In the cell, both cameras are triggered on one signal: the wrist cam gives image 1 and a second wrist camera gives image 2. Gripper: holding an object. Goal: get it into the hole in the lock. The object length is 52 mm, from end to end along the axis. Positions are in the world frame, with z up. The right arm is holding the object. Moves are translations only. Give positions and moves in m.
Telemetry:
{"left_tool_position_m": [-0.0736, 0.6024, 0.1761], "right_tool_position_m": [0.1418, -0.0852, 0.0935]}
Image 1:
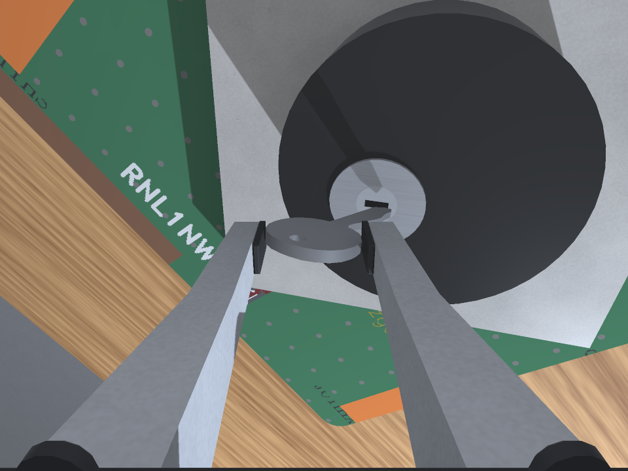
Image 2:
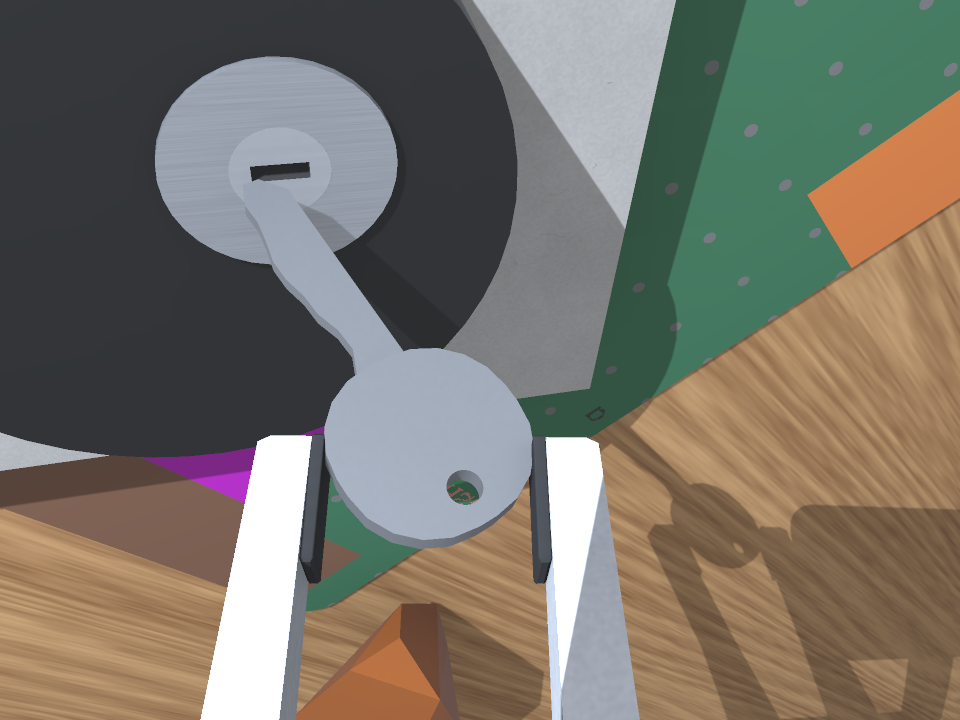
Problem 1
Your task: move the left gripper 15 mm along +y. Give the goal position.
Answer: [-0.0736, 0.6174, 0.1761]
